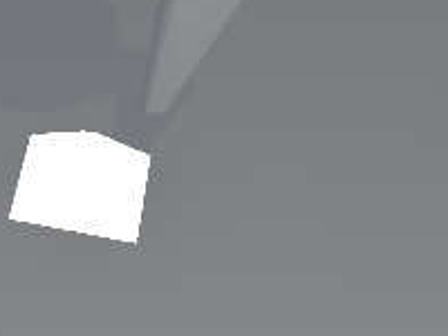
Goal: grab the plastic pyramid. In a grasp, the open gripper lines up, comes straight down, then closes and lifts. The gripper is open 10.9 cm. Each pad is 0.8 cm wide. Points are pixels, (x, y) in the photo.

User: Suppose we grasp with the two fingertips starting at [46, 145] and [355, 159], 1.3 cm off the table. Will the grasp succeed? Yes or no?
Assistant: No
